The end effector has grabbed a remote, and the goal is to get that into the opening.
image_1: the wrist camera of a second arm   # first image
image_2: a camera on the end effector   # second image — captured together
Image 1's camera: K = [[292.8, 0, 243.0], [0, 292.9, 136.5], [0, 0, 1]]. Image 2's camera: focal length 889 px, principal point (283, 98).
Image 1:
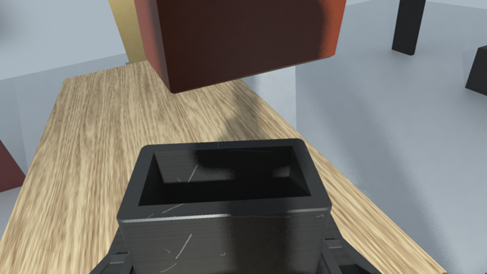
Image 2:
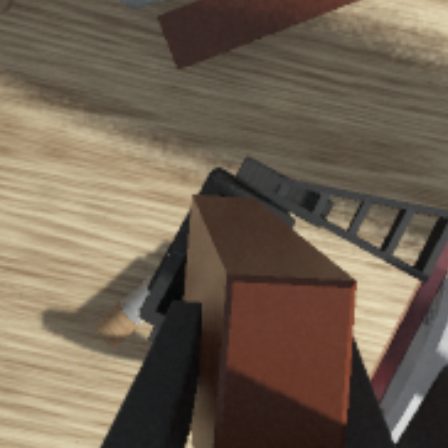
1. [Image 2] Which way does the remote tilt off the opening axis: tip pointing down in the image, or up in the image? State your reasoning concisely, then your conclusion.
Tip at (218, 263)
50 mm back along its center line: (232, 299)
If it were straight, that would be at (215, 293)
The difference has a component of 7.1 px down in the image
At about 4.69 px/mm, that's 7.1 / 4.69 = 1.5 mm
Its tail end leans asin(1.5 / 50) = 2° that way, so its tip points up in the image
Answer: up
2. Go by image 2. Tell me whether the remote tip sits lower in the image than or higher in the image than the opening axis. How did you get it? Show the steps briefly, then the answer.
Tip at (218, 263), opening at (217, 267)
Gap along the axis ≈ 29.2 mm
Pushed straight in, it lands at (218, 251)
Its miss has a component of 16.5 px up in the image
Scale that way ≈ 3.32 px/mm
Offset = 16.5 / 3.32 = 5.0 mm
Answer: higher
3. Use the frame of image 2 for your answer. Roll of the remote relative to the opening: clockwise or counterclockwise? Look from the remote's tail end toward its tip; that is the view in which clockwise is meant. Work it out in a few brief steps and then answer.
Across its tip, its midline runs from (189, 261) to (246, 265)
Matched to the opening, that would run from (193, 250) to (242, 276)
So it's rolled about 24° counterclockwise
Answer: counterclockwise
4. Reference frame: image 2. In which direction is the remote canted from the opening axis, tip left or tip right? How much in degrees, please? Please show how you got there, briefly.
Tip at (218, 263)
50 mm back along its center line: (232, 299)
If it were straight, that would be at (215, 293)
The difference has a component of 16.9 px right
At about 4.65 px/mm, that's 16.9 / 4.65 = 3.6 mm
Its tail end leans asin(3.6 / 50) = 4° that way, so its tip points left
Answer: left, 4 degrees
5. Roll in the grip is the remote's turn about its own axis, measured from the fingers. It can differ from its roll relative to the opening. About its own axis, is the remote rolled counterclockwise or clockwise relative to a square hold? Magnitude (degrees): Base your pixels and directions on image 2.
clockwise, 2 degrees
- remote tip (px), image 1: (241, 59)
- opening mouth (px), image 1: (225, 171)
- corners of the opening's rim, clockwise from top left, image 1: (153, 151), (292, 145), (311, 196), (137, 206)
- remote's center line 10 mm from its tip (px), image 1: (242, 10)
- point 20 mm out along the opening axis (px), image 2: (216, 277)
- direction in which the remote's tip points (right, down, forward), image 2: [-0.14, 0.03, 0.99]
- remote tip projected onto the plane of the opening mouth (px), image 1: (242, 166)
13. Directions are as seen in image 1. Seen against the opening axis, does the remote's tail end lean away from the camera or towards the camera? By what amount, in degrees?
towards, 4 degrees
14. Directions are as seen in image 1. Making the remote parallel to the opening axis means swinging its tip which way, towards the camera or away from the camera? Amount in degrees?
towards, 4 degrees
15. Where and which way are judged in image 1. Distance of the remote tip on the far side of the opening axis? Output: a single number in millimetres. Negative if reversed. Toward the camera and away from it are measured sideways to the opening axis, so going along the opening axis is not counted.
2.2
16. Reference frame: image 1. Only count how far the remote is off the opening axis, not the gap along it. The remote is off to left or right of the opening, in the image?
Right
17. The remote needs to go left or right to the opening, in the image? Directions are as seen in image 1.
Left
